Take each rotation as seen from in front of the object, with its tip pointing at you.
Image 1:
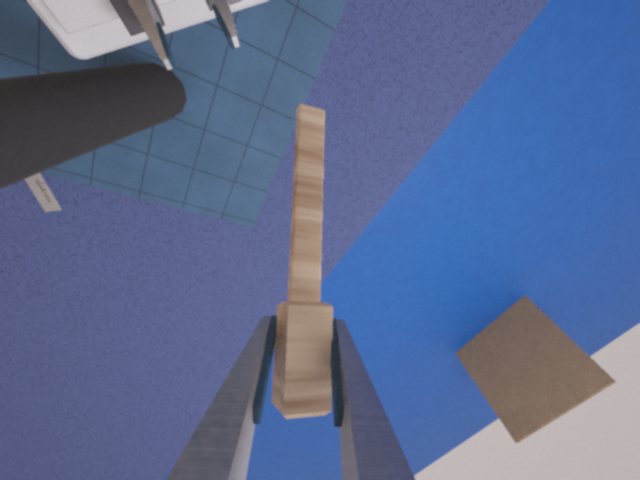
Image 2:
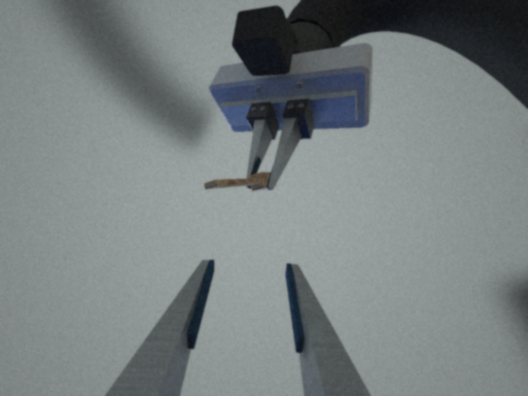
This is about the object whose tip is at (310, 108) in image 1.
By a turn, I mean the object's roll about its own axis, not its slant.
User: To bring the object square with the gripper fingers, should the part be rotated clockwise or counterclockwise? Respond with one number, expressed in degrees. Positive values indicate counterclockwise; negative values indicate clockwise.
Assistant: -19.0
